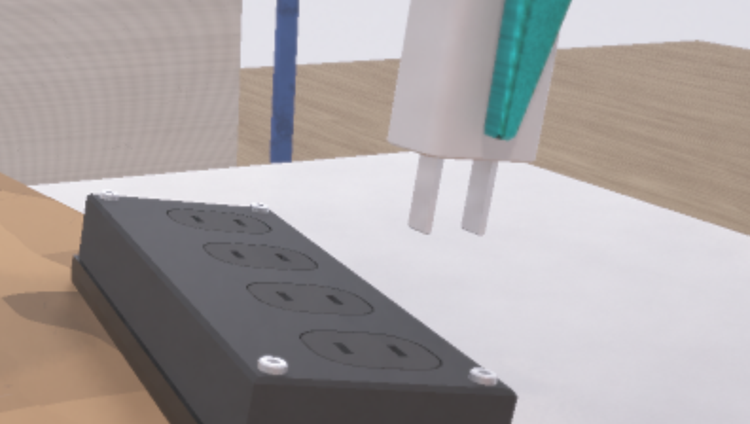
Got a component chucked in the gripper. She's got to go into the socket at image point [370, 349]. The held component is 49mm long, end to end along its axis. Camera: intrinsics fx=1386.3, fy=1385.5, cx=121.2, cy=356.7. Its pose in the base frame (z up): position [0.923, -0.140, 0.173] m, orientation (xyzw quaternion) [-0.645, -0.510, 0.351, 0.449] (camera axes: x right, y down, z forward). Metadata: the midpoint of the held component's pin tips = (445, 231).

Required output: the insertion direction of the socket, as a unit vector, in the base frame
[0.00, -0.14, -0.99]

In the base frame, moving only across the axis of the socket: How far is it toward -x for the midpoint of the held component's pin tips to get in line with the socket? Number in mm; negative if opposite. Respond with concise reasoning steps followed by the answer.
Move to the right ≈ -10.0 mm, along [0.47, 0.88, -0.12]
Move away from the viewer ≈ 7.9 mm, along [-0.88, 0.46, -0.06]
x: -10.0 × 0.47 + 7.9 × -0.88 = -11.7 mm
=> 11.7

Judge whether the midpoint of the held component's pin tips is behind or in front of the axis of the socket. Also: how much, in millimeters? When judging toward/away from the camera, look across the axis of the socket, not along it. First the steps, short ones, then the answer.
Tip at (445, 231), socket at (370, 349)
Gap along the axis ≈ 29.6 mm
Pushed straight in, it lands at (415, 369)
Its miss has a component of 10.8 px toward the viewer
Scale that way ≈ 1.37 px/mm
Offset = 10.8 / 1.37 = 7.9 mm
=> in front, 7.9 mm

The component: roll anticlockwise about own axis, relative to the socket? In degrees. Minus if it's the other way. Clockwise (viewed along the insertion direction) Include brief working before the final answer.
Across its tip, its midline runs from (415, 230) to (475, 232)
Matched to the socket, that would run from (413, 229) to (477, 233)
So it's rolled about 7° anticlockwise
=> 7

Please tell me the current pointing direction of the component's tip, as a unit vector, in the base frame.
[0.03, -0.11, -0.99]

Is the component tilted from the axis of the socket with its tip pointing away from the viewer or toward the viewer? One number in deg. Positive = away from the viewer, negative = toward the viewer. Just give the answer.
-1
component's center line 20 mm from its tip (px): (463, 132)
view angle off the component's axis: 80°
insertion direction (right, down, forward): [-0.14, 0.94, 0.32]
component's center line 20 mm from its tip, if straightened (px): (467, 132)
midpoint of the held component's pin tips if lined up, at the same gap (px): (398, 215)
